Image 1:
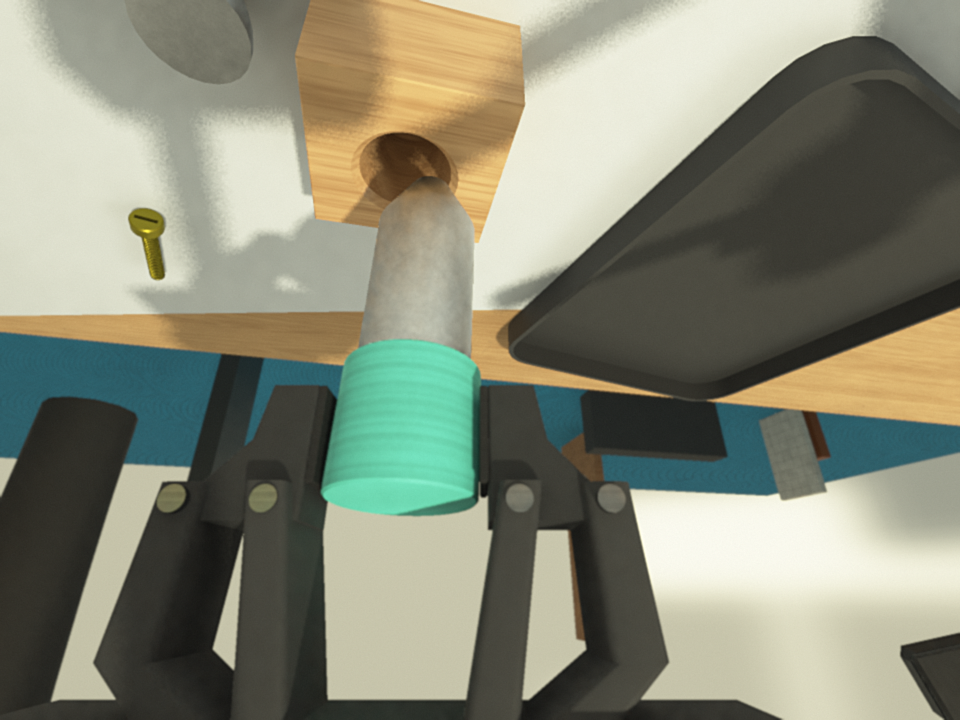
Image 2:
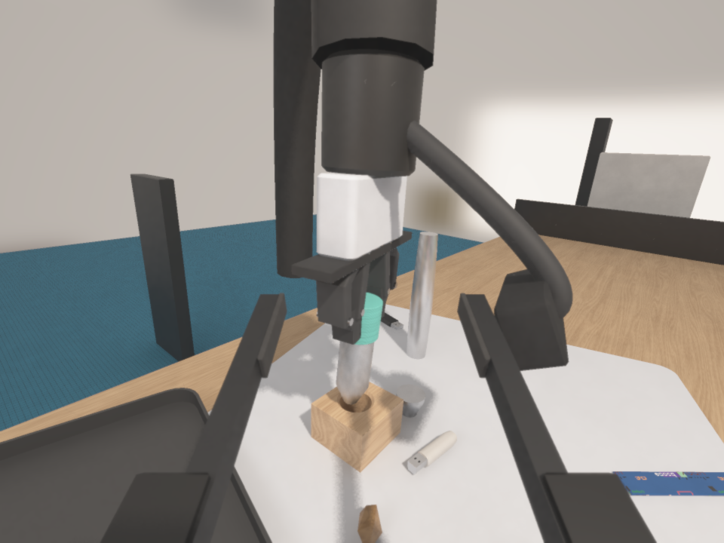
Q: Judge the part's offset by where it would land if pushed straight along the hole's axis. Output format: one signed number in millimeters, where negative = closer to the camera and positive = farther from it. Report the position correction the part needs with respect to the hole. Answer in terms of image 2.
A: 6

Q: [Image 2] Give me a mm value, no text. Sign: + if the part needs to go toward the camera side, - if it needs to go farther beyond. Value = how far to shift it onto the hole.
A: -6

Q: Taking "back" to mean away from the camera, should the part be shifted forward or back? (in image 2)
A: back

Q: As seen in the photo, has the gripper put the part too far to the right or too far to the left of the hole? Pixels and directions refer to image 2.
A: It has put it too far to the left.

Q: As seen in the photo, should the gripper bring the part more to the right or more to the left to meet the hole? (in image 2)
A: It should bring it more to the right.

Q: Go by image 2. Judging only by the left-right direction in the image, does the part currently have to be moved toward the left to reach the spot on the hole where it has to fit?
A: No

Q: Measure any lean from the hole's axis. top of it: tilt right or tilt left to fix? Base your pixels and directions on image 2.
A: left

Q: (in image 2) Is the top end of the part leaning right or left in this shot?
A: Right.

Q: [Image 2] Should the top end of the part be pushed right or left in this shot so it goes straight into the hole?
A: Left.
